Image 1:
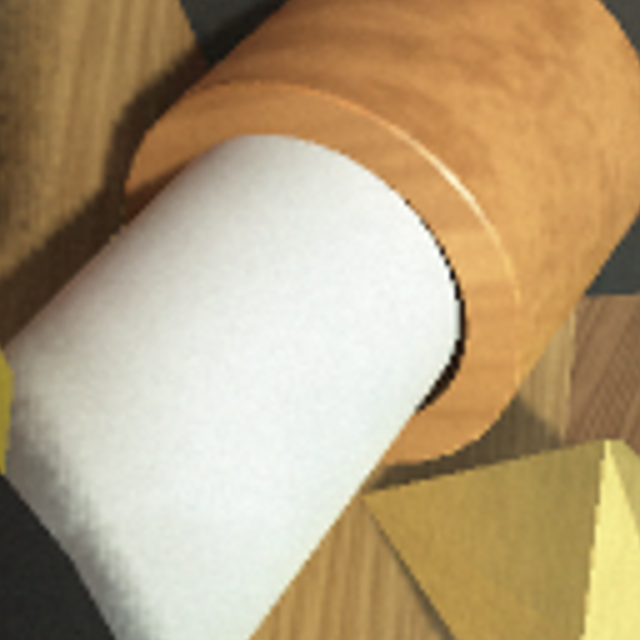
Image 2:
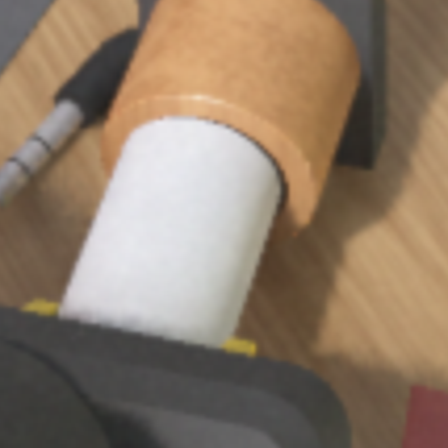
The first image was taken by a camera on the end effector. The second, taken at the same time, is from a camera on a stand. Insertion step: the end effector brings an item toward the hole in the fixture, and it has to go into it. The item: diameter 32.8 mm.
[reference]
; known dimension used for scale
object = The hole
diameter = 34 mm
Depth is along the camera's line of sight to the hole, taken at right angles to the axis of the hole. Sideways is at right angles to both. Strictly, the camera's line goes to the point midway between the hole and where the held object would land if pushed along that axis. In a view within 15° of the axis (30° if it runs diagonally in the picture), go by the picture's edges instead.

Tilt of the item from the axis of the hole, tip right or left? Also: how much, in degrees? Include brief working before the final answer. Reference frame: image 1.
Tip at x=306, y=279
30 mm back along its center line: x=146, y=465
If it were straight, that would be at x=145, y=462
The difference has a component of 2.6 px right
At about 11.21 px/mm, that's 2.6 / 11.21 = 0.2 mm
Its back end leans asin(0.2 / 30) = 0° that way
Answer: 0°

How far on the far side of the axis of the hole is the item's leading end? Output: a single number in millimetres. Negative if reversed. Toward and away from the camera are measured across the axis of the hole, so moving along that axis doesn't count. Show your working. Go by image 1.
Image 1: tip at x=306, y=279, hole at x=310, y=288
Image 2: tip at x=201, y=174, hole at x=207, y=175
Let g be the gap along the axis, d the offset away from image 1's camera, and s the offset to the right in image 1
s ≈ -0.9 mm
In image 1 it looks -0.4 mm out along the axis: 0.72 g + 0.69 d = -0.4
In image 2 it looks -1.2 mm across the axis (right is positive): 0.77 d + 0.64 s = -1.2
Solving: g = 0.2 mm, d = -0.8 mm
Answer: -0.8
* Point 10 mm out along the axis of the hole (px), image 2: x=193, y=212
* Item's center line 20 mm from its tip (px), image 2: x=173, y=249
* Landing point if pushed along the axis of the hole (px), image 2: x=201, y=173
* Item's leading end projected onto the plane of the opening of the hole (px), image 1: x=307, y=277
